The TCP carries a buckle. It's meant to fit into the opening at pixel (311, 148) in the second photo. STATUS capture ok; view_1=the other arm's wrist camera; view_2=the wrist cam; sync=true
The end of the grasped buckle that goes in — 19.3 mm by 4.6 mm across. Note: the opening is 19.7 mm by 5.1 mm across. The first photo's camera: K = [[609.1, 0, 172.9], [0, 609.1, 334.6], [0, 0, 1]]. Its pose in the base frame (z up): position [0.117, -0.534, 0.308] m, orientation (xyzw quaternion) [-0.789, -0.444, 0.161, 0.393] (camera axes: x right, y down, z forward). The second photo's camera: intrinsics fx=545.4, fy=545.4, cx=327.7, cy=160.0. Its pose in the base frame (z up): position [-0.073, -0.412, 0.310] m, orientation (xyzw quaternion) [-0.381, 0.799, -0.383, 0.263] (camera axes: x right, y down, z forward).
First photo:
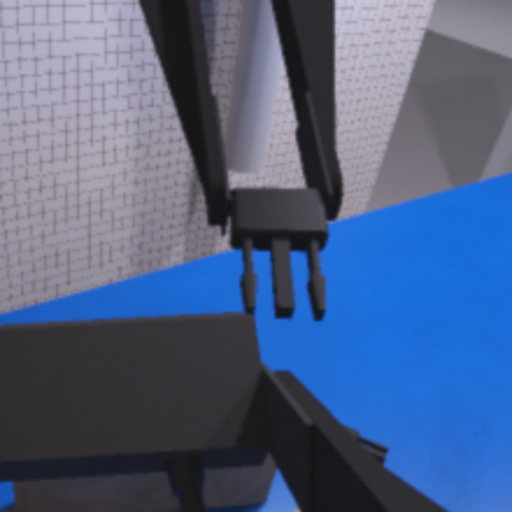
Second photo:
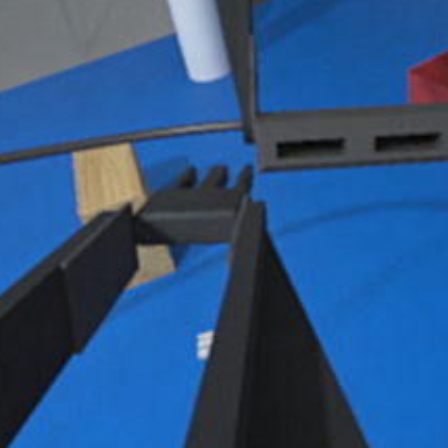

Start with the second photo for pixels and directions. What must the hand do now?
Swing the buckle's tail end 5° right and 6° up in the image, pivoting on its tip. Move the buckle 24.5 mm right and 5.6 mm up in the image. Then push it straight in.
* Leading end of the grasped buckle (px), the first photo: [285, 314]
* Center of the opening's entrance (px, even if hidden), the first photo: [175, 327]
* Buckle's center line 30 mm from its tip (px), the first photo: [276, 215]
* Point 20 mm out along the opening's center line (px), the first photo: [169, 248]
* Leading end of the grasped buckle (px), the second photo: [221, 172]
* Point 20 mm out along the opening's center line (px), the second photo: [314, 163]
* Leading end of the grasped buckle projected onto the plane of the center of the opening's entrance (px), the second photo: [223, 169]
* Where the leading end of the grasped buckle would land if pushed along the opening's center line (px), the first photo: [287, 330]
